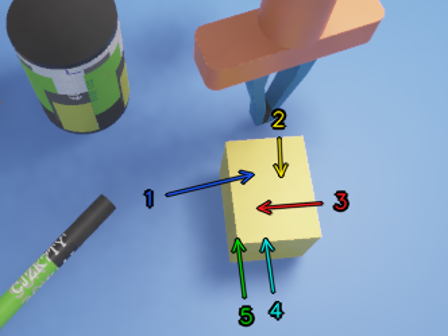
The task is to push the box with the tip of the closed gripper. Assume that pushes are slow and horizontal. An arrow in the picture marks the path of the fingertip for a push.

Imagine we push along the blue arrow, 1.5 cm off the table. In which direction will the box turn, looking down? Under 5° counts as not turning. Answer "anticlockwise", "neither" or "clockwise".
clockwise
